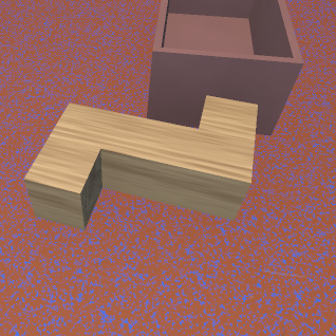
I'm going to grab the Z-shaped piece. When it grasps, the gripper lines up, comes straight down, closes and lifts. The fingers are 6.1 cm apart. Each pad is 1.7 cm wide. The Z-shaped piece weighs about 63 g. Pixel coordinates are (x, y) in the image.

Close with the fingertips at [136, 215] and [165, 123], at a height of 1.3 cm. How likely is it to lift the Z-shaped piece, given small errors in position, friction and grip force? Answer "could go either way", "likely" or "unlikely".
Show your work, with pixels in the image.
Way in: clear.
The fingers overlap it by 1.6 cm from their tips.
Width at the pads: 2.4 cm
Once gripped, the pads press on it head-on.
Weight: about 63 g
Center of mass: [148, 159], 0.2 cm horizontally from the middle of where it's gripped
The pads can hold that.
Answer: likely
